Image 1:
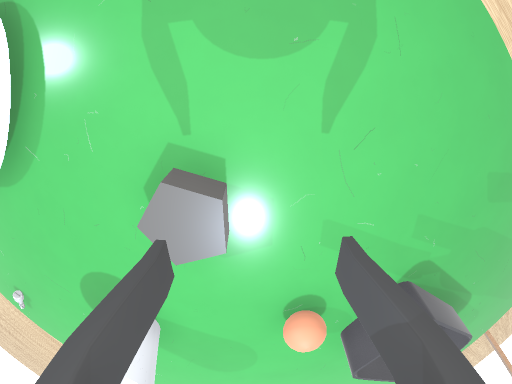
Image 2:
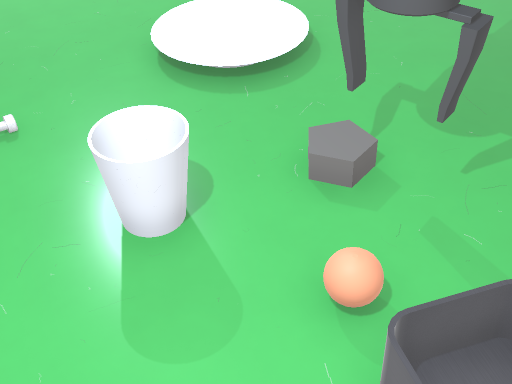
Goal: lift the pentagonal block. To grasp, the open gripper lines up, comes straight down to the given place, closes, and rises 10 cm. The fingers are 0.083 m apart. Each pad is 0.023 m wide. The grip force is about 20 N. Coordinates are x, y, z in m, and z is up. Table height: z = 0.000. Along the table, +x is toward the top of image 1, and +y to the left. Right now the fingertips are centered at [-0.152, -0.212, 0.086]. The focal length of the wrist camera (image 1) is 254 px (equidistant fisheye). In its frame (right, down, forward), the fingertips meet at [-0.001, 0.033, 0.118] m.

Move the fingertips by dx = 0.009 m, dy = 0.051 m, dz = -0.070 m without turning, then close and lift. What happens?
It's held firmly, and lifts cleanly.

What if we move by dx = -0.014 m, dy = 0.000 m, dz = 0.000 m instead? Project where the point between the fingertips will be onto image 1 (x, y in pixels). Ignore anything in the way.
[254, 281]
